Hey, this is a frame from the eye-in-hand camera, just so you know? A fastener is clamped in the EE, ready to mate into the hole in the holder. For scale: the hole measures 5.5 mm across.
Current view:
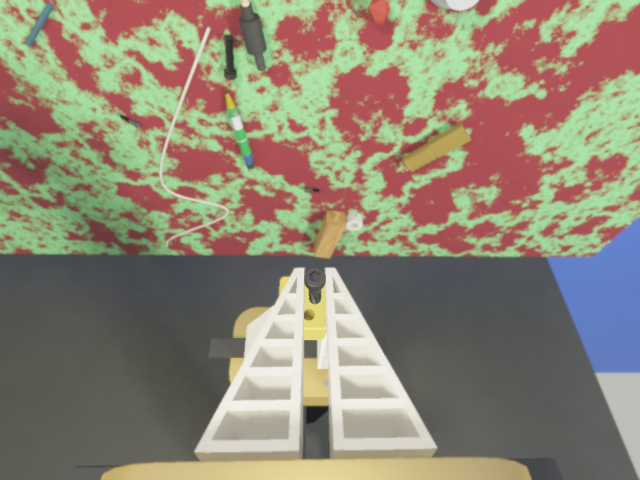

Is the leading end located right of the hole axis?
yes
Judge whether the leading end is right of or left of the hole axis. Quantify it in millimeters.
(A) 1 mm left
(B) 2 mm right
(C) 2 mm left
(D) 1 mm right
B
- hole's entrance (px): (308, 314)
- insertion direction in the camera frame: [-0.07, 0.51, 0.85]
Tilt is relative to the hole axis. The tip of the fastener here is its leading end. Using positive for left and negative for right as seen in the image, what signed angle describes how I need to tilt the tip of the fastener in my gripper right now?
3°
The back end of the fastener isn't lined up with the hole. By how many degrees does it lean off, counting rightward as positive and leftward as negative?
-3°
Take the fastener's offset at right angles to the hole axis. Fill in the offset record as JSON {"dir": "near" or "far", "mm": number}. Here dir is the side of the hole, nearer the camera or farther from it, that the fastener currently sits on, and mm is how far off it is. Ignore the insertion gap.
{"dir": "near", "mm": 1}
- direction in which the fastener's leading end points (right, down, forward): [-0.01, 0.52, 0.86]
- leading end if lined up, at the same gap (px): (311, 296)
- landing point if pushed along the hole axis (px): (312, 316)
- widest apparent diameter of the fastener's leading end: 12 px
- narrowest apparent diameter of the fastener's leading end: 11 px
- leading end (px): (315, 298)
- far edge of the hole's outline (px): (309, 309)
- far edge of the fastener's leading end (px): (315, 293)
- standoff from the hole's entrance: 21 mm
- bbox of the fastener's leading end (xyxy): [309, 293, 321, 304]
